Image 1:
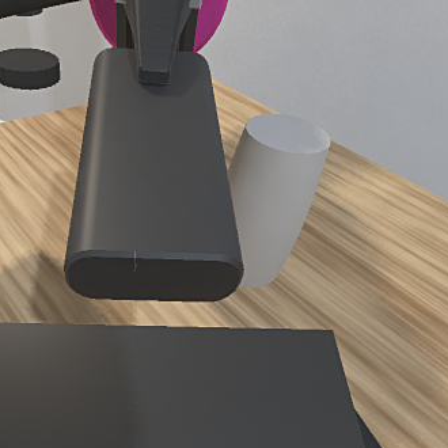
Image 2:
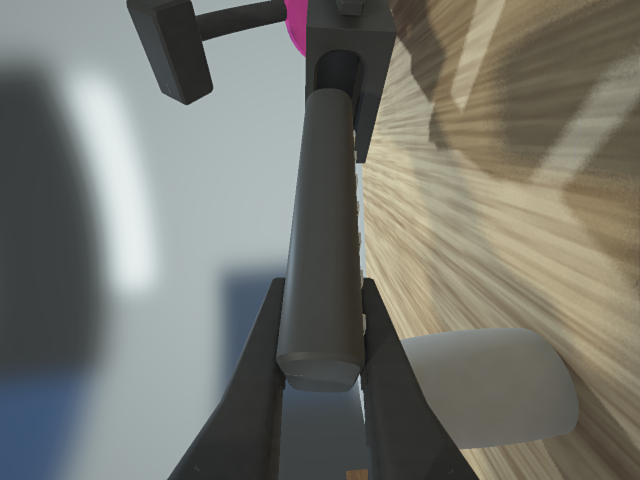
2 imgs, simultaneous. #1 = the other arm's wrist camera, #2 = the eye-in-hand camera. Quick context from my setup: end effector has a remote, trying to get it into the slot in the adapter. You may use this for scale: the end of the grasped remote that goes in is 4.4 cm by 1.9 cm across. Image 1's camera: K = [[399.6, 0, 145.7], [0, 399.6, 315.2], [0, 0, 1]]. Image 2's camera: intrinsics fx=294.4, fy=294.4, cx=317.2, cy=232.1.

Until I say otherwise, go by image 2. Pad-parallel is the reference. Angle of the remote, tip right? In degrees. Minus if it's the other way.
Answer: 2
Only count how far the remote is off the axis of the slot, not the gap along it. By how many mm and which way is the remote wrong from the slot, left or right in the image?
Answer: 4.7 mm left
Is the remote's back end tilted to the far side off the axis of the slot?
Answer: no
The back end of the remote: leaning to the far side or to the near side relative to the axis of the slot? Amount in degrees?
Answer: 2° to the near side
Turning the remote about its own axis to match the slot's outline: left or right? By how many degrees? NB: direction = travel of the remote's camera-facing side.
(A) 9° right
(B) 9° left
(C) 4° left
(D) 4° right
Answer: D
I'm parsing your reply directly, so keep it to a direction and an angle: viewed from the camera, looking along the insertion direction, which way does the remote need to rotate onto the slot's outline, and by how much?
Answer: clockwise 4°
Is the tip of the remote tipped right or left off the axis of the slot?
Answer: right
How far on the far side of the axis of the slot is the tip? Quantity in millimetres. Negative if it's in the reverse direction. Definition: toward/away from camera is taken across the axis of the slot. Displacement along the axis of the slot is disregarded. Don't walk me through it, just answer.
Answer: 1.9
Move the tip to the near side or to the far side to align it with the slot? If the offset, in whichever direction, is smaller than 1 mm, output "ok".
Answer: near side
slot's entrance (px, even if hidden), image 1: (140, 363)
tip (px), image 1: (153, 281)
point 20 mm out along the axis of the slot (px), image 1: (144, 294)
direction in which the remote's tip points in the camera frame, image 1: [0.00, 0.84, -0.55]
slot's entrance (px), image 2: (337, 103)
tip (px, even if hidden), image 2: (328, 135)
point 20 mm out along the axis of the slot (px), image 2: (338, 130)
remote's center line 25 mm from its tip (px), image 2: (327, 174)
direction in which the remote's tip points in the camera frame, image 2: [0.04, -0.81, 0.59]
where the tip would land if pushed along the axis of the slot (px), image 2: (327, 108)
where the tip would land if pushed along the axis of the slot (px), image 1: (151, 353)
